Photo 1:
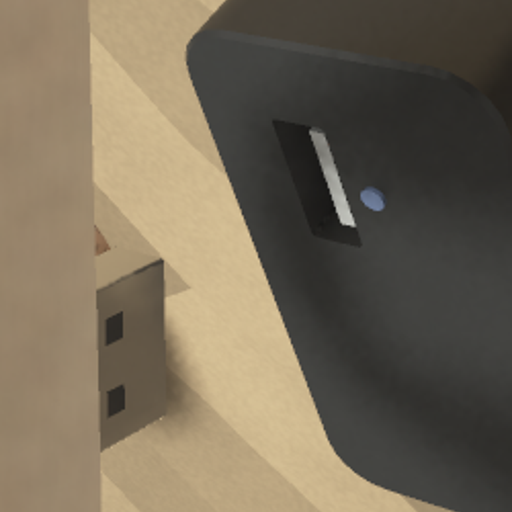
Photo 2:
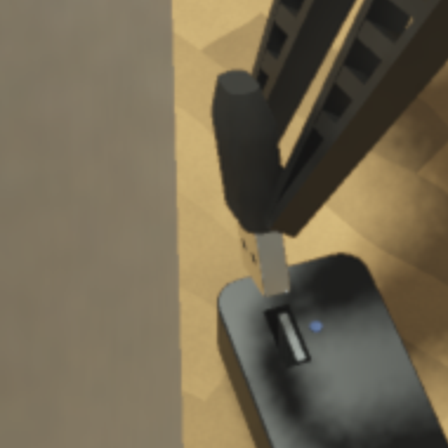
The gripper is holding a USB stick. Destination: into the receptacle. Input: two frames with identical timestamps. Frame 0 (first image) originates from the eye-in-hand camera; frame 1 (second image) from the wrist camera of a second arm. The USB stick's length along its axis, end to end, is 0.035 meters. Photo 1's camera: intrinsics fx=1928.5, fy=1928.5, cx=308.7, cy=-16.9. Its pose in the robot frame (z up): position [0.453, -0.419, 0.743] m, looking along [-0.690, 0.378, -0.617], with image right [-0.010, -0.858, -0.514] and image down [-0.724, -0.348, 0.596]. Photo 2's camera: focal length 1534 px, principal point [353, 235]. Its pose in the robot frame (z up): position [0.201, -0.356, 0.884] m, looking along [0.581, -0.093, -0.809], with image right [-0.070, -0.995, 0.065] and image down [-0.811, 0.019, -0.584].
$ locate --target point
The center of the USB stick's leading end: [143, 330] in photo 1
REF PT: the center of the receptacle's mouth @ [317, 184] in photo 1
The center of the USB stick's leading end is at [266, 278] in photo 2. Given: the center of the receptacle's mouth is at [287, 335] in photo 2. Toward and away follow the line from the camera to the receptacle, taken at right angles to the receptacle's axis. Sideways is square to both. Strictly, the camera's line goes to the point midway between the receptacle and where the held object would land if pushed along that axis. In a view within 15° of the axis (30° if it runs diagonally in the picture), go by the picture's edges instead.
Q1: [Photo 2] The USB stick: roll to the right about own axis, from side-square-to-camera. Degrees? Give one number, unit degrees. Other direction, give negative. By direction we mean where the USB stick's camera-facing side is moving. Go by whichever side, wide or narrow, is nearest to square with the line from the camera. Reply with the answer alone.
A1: 13

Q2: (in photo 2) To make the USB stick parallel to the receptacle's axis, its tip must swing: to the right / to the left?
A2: left

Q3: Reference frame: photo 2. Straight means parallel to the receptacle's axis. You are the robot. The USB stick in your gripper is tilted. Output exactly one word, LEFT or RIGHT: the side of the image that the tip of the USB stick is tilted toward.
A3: RIGHT

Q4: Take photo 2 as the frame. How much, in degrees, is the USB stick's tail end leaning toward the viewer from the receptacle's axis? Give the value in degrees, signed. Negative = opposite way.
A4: -25

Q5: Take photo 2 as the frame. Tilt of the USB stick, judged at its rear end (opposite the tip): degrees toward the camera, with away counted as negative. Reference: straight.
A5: -25°

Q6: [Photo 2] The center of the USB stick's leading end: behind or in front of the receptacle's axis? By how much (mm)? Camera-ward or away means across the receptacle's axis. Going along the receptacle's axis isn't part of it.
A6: 0.5 mm in front
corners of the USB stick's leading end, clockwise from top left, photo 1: [117, 244], [166, 257], [168, 416], [120, 401]
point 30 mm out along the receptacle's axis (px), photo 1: [88, 481]
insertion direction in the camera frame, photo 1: [0.51, -0.60, 0.62]
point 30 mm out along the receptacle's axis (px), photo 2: [293, 232]
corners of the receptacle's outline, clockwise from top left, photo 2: [262, 310], [288, 303], [312, 360], [286, 368]
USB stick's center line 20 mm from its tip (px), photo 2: [250, 167]
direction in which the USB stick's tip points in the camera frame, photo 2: [0.10, 0.87, 0.48]
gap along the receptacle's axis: 17.9 mm
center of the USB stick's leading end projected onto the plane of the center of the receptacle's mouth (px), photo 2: [264, 337]
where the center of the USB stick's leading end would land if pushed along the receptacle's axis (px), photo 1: [274, 166]

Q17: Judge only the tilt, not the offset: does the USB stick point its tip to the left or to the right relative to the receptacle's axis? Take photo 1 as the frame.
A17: right

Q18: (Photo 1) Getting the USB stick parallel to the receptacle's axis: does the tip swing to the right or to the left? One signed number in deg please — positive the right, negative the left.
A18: -17
